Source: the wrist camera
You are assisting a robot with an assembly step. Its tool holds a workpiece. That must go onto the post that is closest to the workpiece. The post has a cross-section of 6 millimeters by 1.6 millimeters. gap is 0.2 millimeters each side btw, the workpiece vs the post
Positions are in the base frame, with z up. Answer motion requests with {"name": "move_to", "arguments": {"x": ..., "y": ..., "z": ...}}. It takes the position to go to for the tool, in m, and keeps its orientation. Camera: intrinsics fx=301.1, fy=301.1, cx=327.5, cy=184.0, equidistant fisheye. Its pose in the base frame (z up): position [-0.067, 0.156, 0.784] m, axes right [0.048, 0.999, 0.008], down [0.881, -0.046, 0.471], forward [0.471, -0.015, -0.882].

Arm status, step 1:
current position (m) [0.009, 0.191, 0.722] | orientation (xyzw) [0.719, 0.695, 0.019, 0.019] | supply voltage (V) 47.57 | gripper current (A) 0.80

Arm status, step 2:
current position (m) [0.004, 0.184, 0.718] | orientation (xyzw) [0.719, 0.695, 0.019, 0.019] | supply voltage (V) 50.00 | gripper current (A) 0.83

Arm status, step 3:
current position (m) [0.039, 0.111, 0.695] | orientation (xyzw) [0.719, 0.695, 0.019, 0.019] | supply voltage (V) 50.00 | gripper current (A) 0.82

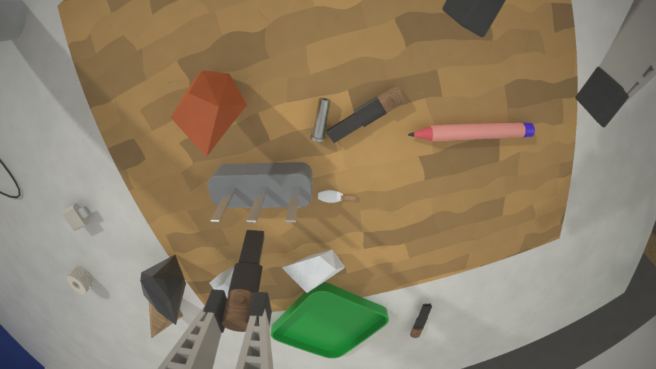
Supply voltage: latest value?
50.00 V
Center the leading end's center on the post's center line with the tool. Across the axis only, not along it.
{"name": "move_to", "arguments": {"x": 0.040, "y": 0.106, "z": 0.695}}
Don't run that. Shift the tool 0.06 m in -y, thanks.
{"name": "move_to", "arguments": {"x": 0.039, "y": 0.051, "z": 0.695}}
